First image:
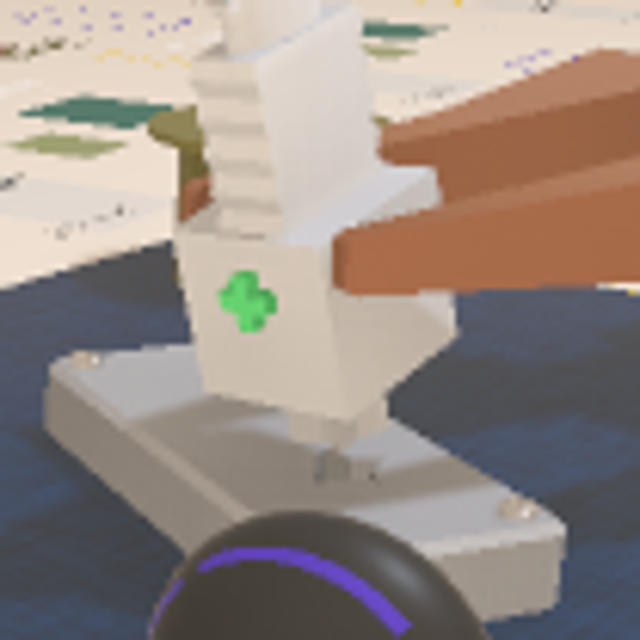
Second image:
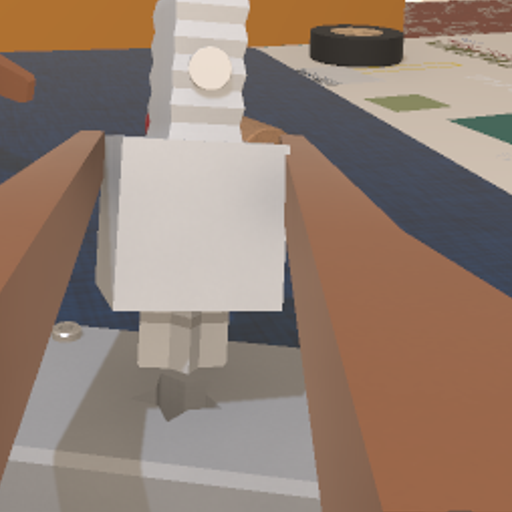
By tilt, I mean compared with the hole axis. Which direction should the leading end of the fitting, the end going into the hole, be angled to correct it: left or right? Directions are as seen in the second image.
right
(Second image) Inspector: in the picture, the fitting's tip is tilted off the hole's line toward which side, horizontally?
Left
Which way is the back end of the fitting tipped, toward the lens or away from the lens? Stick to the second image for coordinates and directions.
Away from the lens
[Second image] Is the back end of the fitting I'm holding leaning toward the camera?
No.
